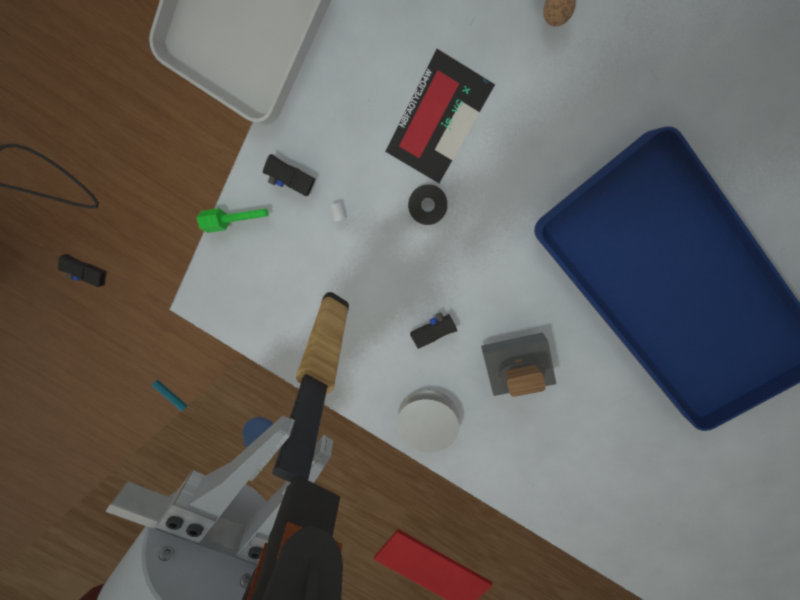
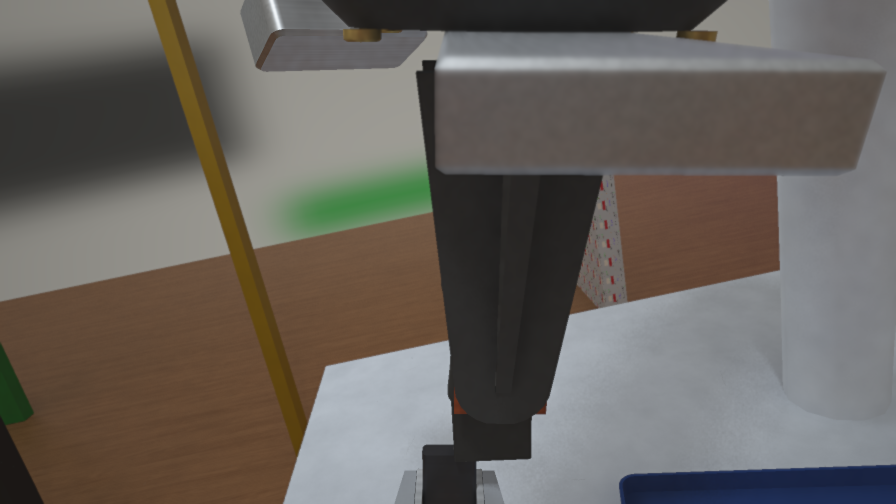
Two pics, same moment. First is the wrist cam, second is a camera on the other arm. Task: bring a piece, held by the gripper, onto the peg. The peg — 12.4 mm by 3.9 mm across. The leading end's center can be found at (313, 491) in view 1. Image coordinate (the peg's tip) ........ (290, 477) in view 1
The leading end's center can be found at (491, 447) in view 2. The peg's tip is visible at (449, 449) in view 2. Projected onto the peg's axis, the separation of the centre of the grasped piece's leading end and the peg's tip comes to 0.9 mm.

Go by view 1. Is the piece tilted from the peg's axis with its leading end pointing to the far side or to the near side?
near side
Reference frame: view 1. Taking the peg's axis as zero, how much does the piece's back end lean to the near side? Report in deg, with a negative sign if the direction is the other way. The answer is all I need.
-4
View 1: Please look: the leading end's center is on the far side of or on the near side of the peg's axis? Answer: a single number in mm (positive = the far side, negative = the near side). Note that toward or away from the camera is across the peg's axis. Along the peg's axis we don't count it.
4.0
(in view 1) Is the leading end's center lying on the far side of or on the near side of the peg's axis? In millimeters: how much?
4.0 mm to the far side
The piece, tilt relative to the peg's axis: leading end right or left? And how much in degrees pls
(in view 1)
4 degrees right
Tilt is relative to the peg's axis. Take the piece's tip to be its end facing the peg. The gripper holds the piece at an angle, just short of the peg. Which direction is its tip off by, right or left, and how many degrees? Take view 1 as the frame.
Right, 4 degrees
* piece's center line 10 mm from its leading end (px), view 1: (305, 520)
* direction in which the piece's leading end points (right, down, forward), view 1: [0.04, -0.45, 0.89]
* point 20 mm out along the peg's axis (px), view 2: (449, 371)
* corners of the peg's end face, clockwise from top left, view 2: (422, 444), (476, 444), (477, 455), (421, 455)
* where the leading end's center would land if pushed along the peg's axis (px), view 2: (491, 451)
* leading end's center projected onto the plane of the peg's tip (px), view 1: (314, 489)
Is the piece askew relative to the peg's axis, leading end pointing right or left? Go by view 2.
right
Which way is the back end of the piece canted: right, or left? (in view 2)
It's canted left.
